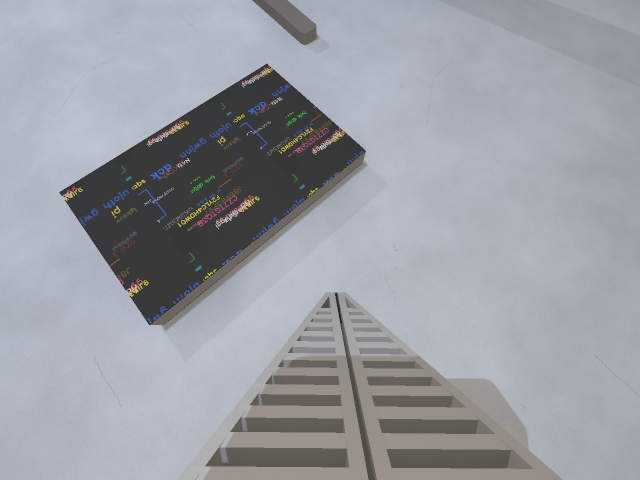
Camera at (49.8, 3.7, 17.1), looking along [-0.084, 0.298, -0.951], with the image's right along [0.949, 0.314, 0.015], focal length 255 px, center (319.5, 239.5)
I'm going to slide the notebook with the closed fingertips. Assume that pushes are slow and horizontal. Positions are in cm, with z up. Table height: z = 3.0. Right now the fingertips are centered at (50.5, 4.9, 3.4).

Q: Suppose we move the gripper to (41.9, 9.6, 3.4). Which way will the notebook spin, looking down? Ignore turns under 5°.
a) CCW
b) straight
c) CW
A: b

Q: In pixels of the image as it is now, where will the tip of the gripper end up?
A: (223, 181)
